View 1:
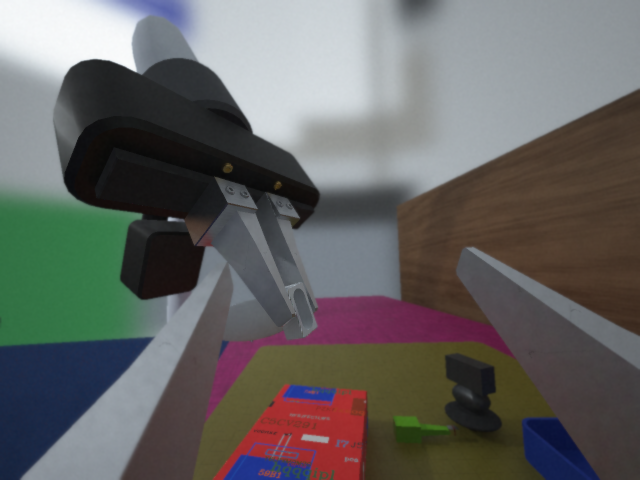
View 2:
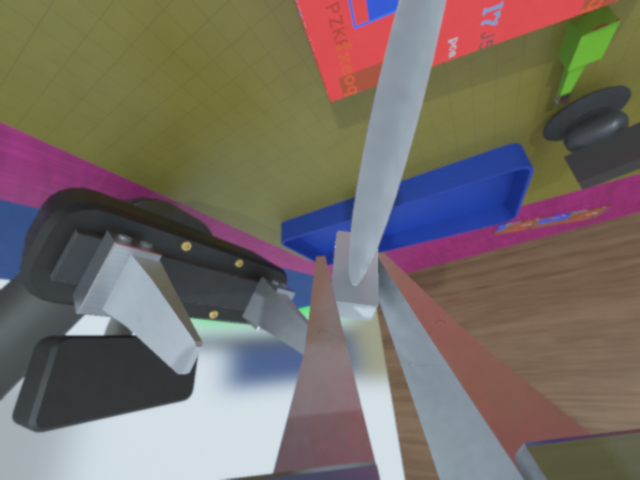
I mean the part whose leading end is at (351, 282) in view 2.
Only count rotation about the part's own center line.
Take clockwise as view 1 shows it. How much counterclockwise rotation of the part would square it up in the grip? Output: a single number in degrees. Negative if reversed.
-12
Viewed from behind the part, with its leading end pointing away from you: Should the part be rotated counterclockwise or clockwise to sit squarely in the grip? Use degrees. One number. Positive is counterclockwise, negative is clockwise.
12
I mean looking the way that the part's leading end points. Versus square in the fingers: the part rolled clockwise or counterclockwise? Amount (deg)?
clockwise, 12°
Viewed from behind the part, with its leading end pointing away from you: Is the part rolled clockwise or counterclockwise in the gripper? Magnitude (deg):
clockwise, 12°
